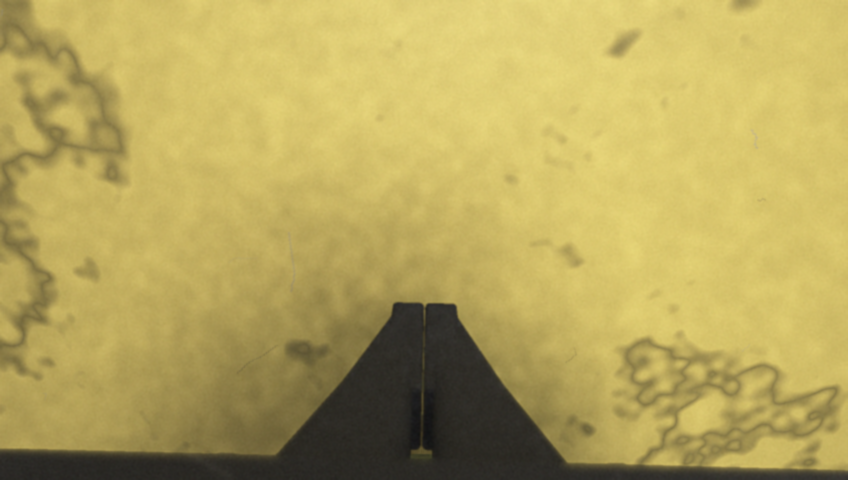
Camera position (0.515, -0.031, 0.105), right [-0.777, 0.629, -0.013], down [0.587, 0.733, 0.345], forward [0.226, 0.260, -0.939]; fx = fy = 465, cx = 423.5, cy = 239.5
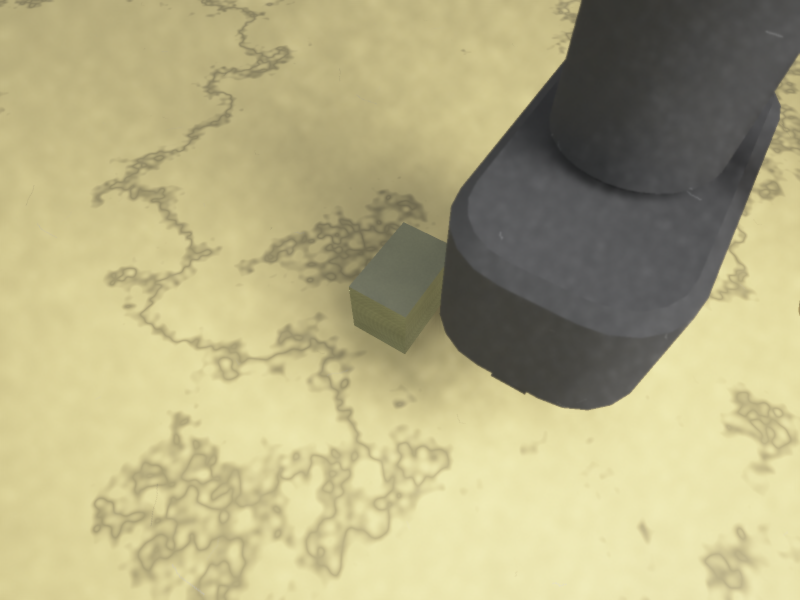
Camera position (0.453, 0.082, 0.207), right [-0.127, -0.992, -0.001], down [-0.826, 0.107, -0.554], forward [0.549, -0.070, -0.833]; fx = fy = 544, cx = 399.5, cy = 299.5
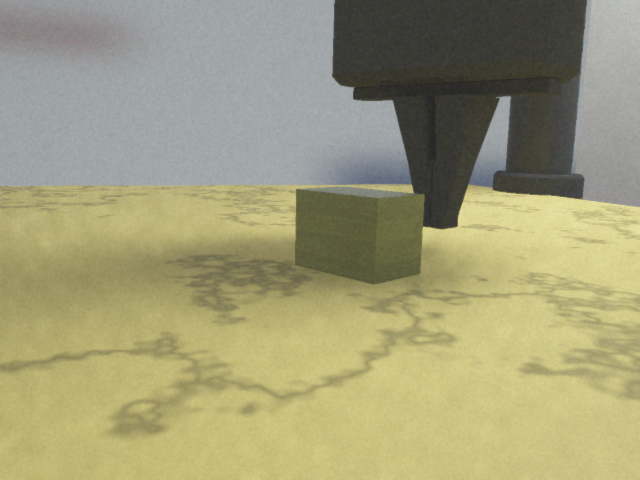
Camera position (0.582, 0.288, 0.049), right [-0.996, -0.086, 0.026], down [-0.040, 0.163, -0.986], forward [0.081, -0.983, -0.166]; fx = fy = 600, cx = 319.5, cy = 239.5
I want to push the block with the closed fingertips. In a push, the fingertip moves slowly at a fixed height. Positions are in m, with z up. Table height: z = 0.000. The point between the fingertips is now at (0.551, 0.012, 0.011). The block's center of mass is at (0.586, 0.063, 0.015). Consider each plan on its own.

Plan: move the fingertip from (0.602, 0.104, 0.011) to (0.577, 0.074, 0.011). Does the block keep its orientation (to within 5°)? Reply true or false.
false

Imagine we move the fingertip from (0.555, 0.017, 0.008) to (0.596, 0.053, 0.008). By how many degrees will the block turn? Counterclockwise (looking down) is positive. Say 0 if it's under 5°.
21

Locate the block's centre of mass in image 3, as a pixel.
(357, 230)
